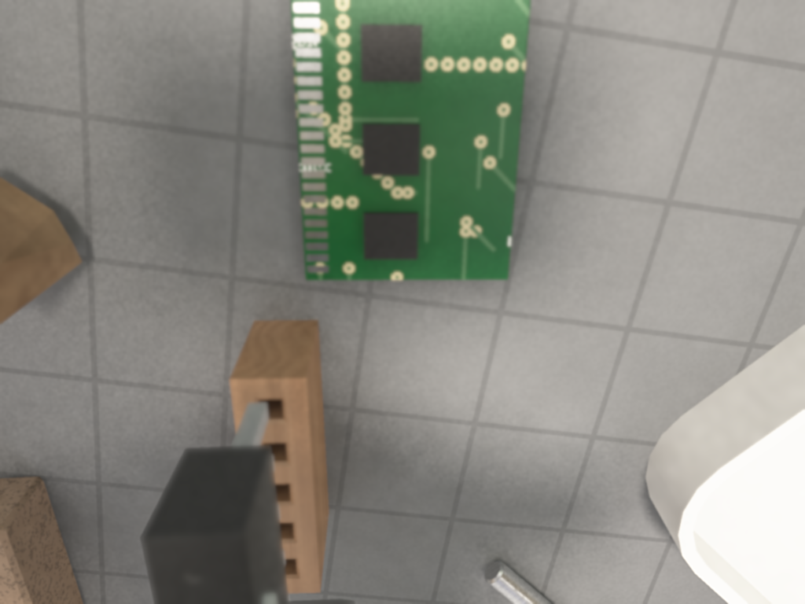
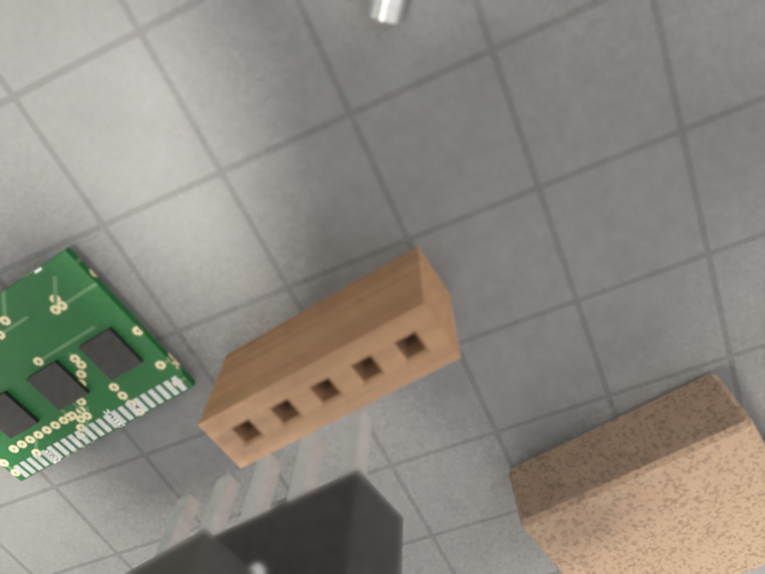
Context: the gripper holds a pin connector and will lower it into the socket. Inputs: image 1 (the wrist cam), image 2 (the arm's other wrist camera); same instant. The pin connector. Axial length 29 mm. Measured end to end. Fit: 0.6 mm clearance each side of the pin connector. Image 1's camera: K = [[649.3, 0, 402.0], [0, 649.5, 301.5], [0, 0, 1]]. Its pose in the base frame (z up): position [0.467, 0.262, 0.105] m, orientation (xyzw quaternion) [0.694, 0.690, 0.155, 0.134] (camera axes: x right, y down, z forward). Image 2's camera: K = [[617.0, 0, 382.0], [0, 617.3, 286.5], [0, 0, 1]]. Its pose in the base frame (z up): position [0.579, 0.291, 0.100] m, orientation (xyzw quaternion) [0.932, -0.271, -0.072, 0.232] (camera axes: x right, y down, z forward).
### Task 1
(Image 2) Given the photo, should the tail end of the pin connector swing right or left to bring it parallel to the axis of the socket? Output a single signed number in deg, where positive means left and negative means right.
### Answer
-2.0

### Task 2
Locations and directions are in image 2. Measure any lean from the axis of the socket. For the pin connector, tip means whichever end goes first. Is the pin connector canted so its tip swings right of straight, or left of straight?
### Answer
Right

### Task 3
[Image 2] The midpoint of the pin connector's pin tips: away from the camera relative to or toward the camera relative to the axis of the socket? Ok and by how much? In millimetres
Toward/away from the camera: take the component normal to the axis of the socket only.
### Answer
4.4 mm away

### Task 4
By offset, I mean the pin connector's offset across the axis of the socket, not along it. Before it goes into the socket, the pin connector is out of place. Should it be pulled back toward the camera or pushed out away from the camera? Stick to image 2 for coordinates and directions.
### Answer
Pulled back

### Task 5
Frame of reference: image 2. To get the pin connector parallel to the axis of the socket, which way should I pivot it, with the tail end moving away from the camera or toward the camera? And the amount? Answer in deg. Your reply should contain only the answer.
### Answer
2.2° toward

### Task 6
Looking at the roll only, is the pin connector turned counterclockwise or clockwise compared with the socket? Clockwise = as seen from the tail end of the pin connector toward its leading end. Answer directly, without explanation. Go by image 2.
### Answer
Counterclockwise

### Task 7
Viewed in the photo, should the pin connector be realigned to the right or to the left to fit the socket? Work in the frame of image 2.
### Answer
Right
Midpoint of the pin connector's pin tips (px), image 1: [270, 510]
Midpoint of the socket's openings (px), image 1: [278, 494]
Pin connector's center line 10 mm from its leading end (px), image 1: [257, 562]
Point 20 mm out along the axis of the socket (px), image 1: [256, 595]
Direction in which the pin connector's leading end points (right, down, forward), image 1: [-0.03, -0.35, 0.94]
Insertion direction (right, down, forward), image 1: [-0.03, -0.40, 0.92]
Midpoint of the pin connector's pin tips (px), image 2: [269, 461]
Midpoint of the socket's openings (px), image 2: [324, 392]
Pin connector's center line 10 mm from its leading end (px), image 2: [253, 518]
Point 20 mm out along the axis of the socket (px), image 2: [311, 487]
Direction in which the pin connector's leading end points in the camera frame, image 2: [0.05, -0.50, 0.87]
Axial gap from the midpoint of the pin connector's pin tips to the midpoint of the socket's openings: 12.3 mm
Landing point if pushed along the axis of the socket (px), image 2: [282, 407]
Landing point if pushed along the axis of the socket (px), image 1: [282, 456]
